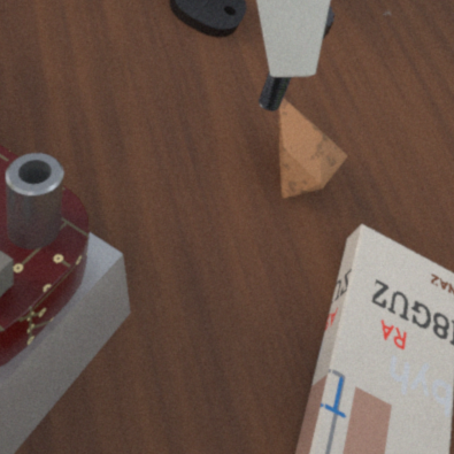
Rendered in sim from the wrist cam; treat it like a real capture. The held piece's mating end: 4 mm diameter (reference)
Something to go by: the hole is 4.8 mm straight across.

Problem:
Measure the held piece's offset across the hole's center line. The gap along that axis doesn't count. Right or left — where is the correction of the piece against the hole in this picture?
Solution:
Left
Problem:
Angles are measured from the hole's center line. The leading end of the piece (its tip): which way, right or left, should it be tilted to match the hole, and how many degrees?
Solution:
Right, 3.0°
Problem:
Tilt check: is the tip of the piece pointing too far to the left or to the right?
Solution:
left
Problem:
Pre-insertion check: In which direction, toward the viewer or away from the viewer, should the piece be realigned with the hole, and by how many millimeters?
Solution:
Toward the viewer, 16.9 mm
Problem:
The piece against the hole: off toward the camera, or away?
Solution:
away
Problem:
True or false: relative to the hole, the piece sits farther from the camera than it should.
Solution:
True
